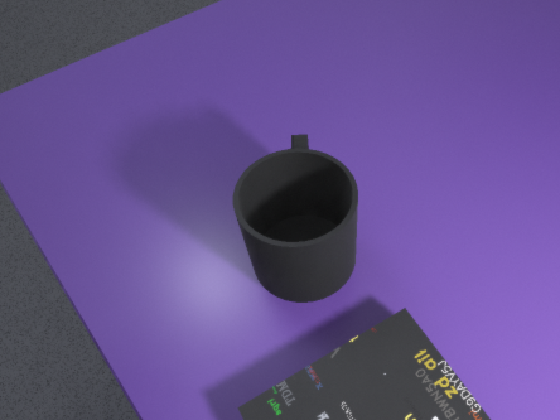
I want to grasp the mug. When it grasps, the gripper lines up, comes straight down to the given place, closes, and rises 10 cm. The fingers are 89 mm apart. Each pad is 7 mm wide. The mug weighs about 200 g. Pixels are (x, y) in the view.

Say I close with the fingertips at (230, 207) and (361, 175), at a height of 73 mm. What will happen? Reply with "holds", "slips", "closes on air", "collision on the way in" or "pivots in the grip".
holds
